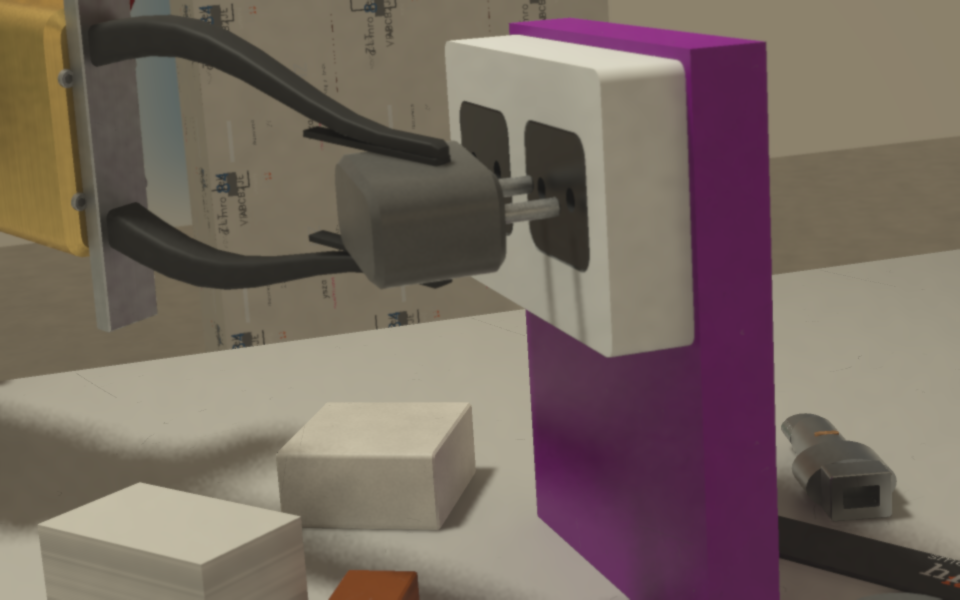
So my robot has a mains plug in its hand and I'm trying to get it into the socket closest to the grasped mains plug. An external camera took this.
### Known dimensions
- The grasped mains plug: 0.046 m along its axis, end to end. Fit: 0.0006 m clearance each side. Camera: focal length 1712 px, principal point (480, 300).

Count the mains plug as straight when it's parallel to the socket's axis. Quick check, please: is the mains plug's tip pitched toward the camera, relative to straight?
Yes
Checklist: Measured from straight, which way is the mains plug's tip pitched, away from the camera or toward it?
The tip is pitched 2.1° toward the camera.
